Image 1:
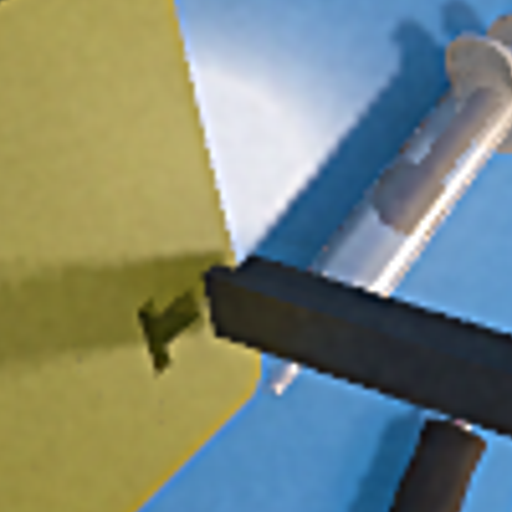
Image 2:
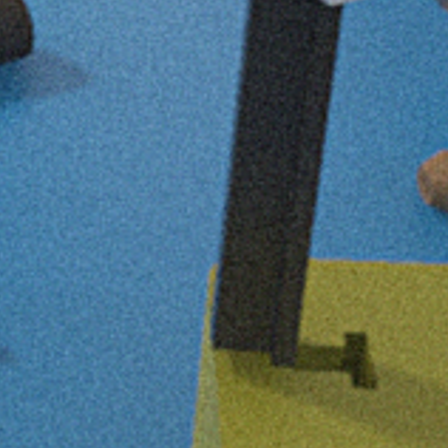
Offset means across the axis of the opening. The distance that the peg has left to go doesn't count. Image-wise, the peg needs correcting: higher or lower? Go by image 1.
Lower
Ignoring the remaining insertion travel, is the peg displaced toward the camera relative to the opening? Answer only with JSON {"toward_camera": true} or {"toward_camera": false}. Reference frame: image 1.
{"toward_camera": false}
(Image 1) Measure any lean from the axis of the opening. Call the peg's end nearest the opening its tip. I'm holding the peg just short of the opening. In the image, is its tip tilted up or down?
Up
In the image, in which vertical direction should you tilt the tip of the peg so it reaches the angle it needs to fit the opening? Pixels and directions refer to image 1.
Down
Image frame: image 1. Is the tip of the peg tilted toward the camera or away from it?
toward
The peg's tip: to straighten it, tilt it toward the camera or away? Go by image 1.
Away, by 3°.
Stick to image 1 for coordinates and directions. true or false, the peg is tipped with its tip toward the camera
true
